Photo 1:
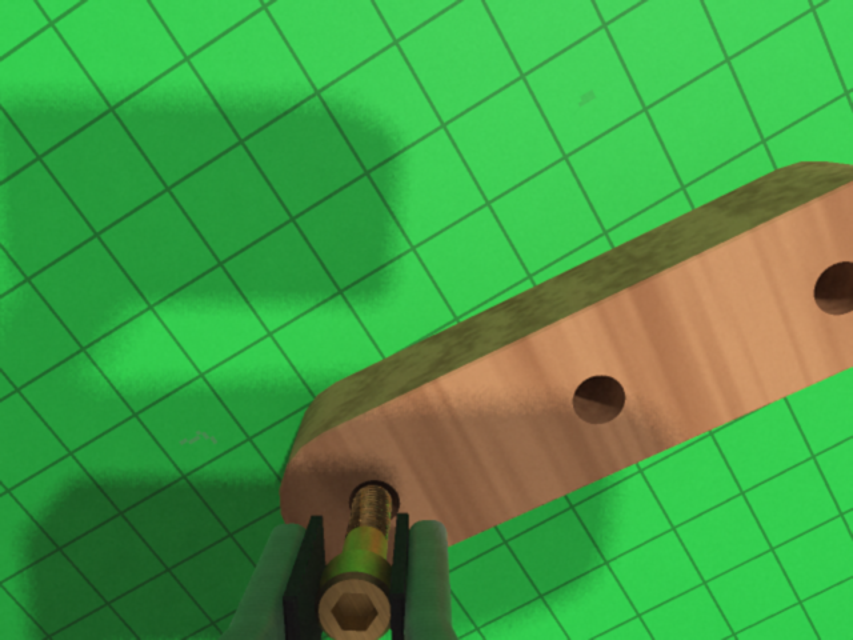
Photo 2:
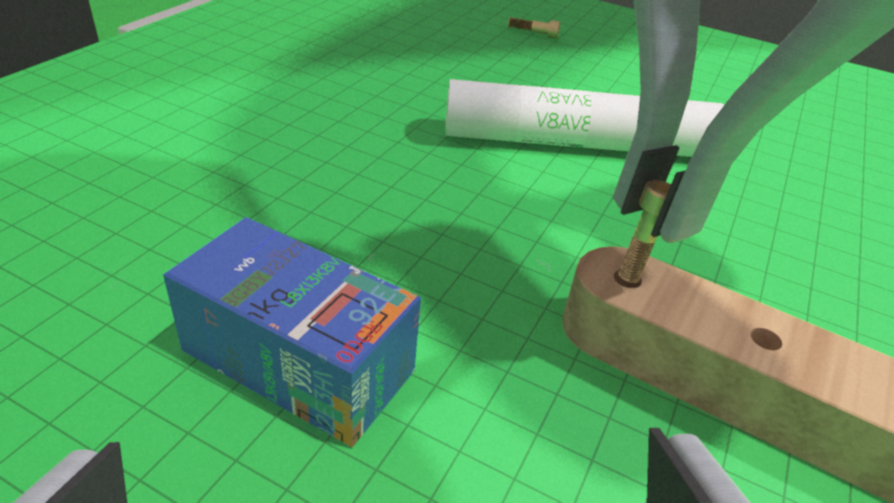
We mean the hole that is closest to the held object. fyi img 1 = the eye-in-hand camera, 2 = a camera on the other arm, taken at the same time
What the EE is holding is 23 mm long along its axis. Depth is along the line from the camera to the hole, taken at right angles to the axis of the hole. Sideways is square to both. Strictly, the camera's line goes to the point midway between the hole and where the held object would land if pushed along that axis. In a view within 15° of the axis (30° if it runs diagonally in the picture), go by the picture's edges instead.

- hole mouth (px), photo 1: (374, 503)
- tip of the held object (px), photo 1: (373, 502)
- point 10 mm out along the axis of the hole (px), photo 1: (370, 550)
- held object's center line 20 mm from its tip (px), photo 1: (358, 591)
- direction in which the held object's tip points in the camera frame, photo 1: [0.00, -0.18, 0.98]
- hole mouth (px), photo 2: (627, 278)
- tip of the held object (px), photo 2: (628, 276)
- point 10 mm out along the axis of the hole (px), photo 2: (639, 244)
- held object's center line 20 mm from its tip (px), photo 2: (658, 202)
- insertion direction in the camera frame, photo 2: [-0.09, 0.77, 0.63]
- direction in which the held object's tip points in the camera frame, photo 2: [-0.16, 0.81, 0.57]
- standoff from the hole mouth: 0.000 m
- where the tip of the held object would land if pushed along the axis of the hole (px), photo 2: (628, 277)
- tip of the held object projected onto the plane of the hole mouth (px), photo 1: (373, 500)

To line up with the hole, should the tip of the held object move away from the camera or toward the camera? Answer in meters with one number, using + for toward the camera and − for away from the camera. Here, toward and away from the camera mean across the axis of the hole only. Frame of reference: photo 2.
0.000

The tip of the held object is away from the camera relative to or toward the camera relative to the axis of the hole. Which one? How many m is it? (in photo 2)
0.000 m

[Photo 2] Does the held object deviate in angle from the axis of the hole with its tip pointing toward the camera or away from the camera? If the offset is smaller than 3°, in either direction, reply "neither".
toward

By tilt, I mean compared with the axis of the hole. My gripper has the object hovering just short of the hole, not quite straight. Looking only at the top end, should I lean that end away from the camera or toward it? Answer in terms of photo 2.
Toward the camera.

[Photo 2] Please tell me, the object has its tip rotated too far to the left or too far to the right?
Too far to the left.

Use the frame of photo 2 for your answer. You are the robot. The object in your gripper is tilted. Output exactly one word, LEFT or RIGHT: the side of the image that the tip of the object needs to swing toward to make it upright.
RIGHT

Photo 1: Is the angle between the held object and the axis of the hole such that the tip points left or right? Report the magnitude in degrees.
right, 2.0°
